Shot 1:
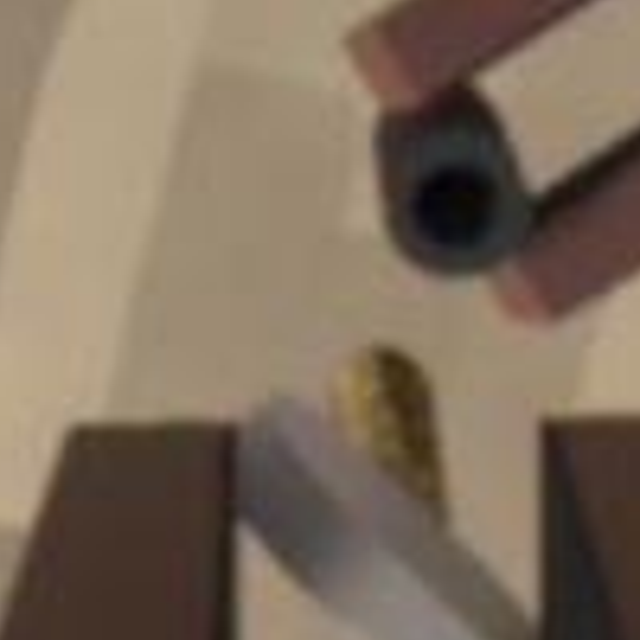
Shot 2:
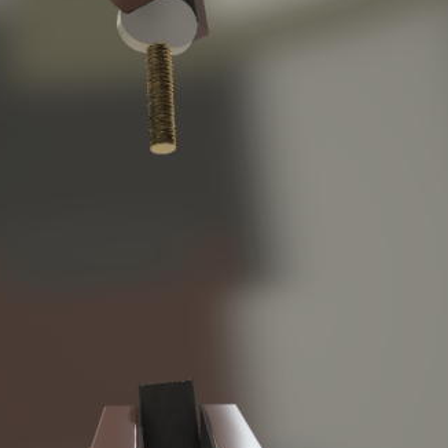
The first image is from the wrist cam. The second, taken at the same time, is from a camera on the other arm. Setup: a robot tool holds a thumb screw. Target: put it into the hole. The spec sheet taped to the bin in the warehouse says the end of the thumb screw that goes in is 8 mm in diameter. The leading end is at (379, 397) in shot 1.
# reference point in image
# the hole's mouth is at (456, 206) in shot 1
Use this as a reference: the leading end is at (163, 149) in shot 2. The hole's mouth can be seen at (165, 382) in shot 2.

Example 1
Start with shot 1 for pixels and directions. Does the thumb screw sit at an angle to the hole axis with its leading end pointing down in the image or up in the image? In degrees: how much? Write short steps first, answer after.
Leading end at (379, 397)
30 mm back along its center line: (387, 518)
If it were straight, that would be at (395, 545)
The difference has a component of 26.7 px up in the image
At about 15.72 px/mm, that's 26.7 / 15.72 = 1.7 mm
Its back end leans asin(1.7 / 30) = 3° that way, so its leading end points down in the image
Answer: down, 3°
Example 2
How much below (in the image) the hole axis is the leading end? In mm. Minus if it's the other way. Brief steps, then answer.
Leading end at (379, 397), hole at (456, 206)
Gap along the axis ≈ 67.7 mm
Pushed straight in, it lands at (357, 186)
Its miss has a component of 20.0 px up in the image
Scale that way ≈ 10.03 px/mm
Offset = 20.0 / 10.03 = 2.0 mm
Answer: -2.0
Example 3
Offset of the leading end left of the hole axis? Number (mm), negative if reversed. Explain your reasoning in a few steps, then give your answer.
Leading end at (379, 397), hole at (456, 206)
Gap along the axis ≈ 67.7 mm
Pushed straight in, it lands at (357, 186)
Its miss has a component of 98.7 px left
Scale that way ≈ 10.24 px/mm
Offset = 98.7 / 10.24 = 9.6 mm
Answer: 9.6
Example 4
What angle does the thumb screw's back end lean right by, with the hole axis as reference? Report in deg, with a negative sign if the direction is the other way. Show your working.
Leading end at (379, 397)
30 mm back along its center line: (387, 518)
If it were straight, that would be at (395, 545)
The difference has a component of 8.0 px left
At about 16.34 px/mm, that's 8.0 / 16.34 = 0.5 mm
Its back end leans asin(0.5 / 30) = 1° that way, so its leading end points right
Answer: -1
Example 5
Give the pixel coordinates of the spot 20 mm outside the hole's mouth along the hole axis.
(469, 257)
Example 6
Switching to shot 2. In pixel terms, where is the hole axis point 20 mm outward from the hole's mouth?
(157, 308)
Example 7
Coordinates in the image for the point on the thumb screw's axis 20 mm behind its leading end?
(160, 85)
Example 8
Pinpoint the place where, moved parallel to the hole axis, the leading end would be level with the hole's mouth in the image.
(188, 380)
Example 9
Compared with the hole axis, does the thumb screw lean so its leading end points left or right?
left
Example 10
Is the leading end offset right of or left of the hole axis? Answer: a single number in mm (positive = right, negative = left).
6.3
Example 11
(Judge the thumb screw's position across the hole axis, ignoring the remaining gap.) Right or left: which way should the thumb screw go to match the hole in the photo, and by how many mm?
Left, 6.3 mm
